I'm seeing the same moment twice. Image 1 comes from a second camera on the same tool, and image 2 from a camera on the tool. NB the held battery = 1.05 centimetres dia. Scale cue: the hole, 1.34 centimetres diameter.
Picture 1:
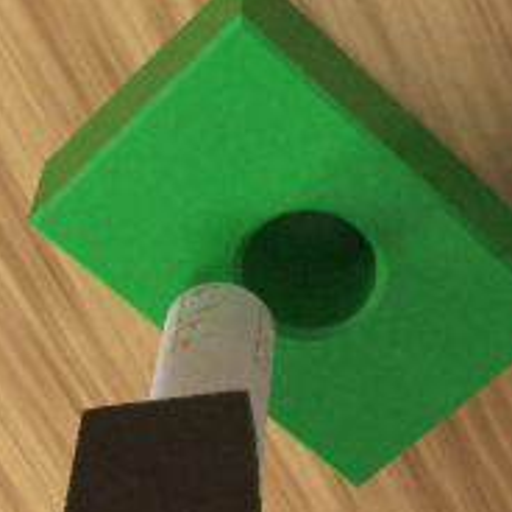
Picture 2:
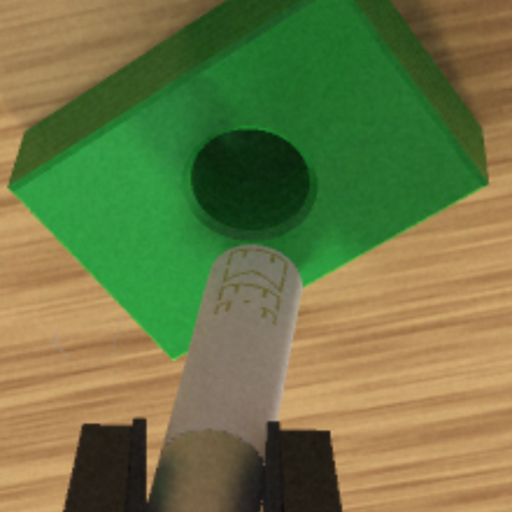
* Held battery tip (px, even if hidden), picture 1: [220, 330]
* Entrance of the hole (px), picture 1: [308, 275]
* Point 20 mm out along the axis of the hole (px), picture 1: [303, 390]
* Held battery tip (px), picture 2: [255, 281]
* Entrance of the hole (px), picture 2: [249, 185]
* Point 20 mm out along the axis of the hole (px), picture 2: [240, 291]
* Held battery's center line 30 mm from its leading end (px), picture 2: [215, 459]
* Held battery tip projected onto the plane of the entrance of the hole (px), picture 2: [258, 248]
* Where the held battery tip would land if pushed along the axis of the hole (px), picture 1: [224, 295]

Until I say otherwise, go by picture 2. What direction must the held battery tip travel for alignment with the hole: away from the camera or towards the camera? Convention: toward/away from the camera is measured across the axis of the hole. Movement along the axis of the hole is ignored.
Towards

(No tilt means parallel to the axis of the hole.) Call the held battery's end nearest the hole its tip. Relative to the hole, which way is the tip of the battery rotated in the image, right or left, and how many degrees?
Right, 5.0 degrees

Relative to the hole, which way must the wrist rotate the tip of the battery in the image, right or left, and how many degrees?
Left, 5.0 degrees
